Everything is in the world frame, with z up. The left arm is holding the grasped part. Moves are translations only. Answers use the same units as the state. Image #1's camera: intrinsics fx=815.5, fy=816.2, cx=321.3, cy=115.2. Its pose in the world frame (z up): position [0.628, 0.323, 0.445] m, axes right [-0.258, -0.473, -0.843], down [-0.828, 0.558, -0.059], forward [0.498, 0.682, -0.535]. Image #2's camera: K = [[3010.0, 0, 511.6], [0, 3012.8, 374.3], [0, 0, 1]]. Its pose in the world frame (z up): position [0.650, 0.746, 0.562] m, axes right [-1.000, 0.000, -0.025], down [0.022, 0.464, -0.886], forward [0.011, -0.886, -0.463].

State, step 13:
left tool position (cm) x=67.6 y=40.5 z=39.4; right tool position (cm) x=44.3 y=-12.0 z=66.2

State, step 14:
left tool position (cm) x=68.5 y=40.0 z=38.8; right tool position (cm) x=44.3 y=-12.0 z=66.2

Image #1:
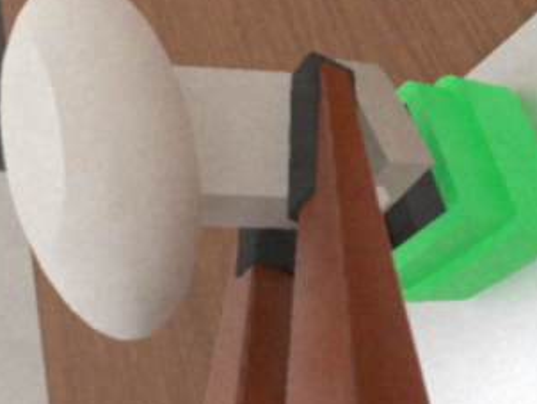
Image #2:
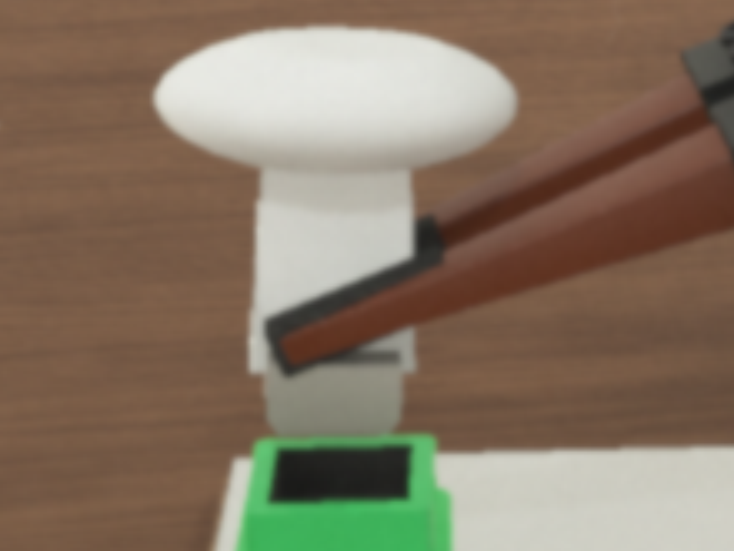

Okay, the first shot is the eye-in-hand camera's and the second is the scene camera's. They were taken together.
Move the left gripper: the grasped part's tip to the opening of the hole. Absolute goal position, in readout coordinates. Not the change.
x=68.4 y=40.7 z=38.3

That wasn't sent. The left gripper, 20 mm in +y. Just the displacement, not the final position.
x=0.0 y=2.0 z=0.0
